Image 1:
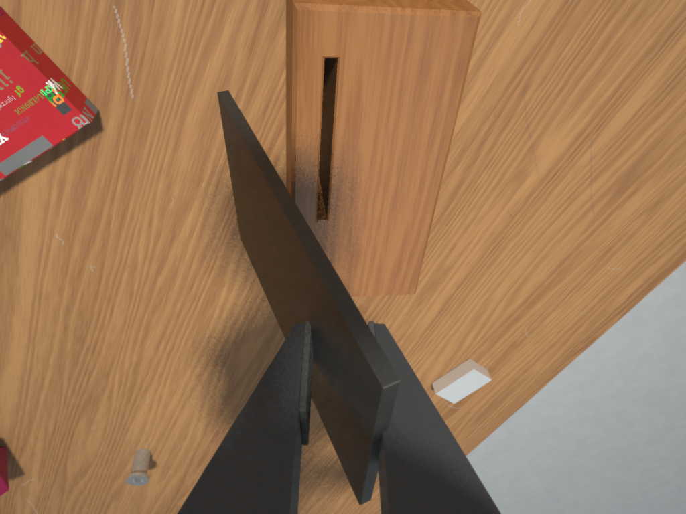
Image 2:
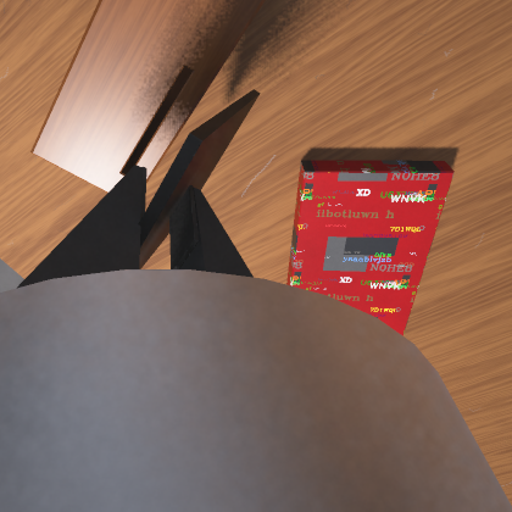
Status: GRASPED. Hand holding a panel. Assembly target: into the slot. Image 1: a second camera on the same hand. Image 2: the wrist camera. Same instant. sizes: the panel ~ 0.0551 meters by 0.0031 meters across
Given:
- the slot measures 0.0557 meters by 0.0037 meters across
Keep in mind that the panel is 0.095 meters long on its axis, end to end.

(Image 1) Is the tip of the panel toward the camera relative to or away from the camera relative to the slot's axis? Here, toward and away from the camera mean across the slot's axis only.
Away
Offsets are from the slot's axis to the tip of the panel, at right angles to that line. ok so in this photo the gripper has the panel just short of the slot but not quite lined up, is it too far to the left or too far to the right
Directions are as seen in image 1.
too far to the left
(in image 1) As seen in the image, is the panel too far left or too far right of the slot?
Too far left
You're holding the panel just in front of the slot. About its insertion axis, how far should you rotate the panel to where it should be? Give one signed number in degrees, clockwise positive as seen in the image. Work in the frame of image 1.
+4°
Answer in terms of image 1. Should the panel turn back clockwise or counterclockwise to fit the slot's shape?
clockwise
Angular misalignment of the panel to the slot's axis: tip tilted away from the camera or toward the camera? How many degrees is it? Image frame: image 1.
7° toward
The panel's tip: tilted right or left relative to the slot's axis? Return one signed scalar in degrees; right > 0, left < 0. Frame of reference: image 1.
-17
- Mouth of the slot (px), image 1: (326, 149)
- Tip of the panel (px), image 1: (235, 173)
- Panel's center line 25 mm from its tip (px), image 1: (260, 224)
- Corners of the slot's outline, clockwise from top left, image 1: (324, 58), (338, 58), (327, 220), (316, 221)
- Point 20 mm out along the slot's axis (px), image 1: (333, 182)
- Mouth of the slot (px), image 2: (154, 125)
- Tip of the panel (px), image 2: (221, 150)
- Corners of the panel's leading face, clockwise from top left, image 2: (253, 89), (260, 93), (192, 204), (186, 200)
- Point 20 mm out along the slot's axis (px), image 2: (148, 146)
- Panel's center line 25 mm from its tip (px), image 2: (207, 164)
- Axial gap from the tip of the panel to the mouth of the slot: 3.6 mm
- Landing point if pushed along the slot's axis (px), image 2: (221, 146)
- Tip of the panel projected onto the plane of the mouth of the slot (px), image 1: (235, 167)
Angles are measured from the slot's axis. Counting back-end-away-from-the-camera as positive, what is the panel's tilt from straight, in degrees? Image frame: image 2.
-12 degrees
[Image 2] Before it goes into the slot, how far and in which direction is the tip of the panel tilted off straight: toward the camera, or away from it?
12° away from the camera
